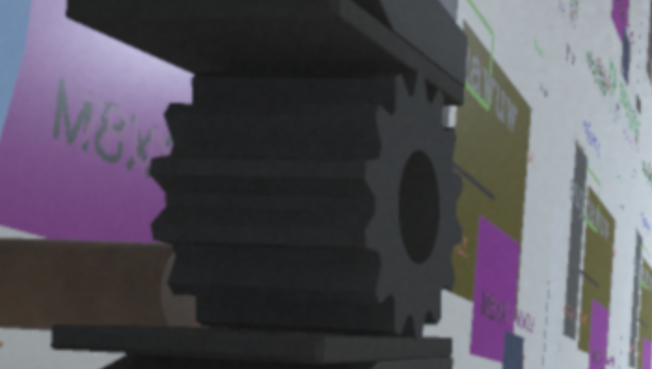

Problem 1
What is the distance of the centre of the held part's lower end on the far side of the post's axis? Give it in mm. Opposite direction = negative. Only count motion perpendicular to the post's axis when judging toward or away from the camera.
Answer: -7.2
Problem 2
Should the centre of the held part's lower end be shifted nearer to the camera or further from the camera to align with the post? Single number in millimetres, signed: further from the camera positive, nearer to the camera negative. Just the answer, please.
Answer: 7.2
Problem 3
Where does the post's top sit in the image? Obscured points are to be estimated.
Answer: [190, 290]
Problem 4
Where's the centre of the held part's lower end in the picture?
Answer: [230, 202]
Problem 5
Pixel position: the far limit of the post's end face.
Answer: [216, 289]
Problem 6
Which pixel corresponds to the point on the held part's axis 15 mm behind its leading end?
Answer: [380, 206]
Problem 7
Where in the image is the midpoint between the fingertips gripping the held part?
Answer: [355, 219]
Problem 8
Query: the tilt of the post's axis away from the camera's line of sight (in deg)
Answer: 57°
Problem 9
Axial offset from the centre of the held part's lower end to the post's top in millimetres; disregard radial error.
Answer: 8.8 mm
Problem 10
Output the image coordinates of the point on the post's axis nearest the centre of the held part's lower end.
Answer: [268, 294]
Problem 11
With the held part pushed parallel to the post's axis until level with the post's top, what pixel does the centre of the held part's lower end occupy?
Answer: [145, 200]
